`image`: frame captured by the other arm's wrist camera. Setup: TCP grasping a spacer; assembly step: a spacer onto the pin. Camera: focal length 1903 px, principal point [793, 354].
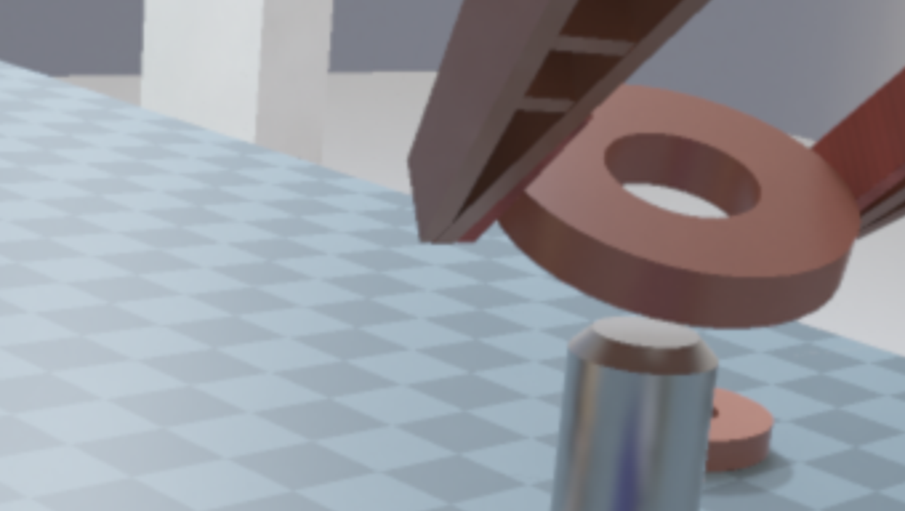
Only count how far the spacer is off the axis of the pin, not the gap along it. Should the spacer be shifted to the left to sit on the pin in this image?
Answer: Yes
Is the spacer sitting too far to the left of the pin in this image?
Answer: No
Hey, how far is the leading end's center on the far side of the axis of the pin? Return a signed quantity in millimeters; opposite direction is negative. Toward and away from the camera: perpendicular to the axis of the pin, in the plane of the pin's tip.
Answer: -0.6
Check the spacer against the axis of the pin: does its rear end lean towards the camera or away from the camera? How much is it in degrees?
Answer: 17.3° towards
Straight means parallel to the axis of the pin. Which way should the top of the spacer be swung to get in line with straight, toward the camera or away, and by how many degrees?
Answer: Away from the camera, 17.3°
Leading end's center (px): [668, 226]
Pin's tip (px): [646, 331]
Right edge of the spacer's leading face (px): [842, 270]
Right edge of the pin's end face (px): [699, 338]
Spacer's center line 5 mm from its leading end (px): [681, 178]
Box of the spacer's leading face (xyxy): [488, 134, 842, 331]
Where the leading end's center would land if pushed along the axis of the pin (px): [655, 334]
